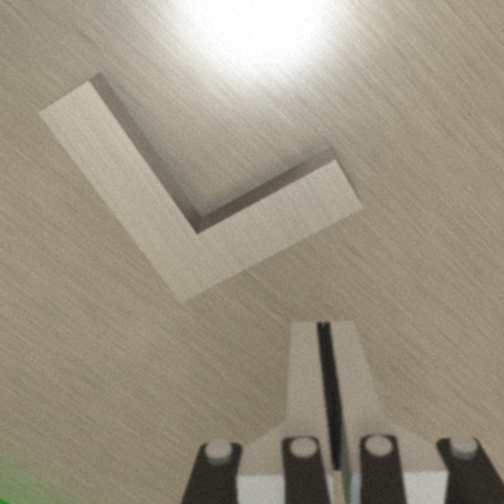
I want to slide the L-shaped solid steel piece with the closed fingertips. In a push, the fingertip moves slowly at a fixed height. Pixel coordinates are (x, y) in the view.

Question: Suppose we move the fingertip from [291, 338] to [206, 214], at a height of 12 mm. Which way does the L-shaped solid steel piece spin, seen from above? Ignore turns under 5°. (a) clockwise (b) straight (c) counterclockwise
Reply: b
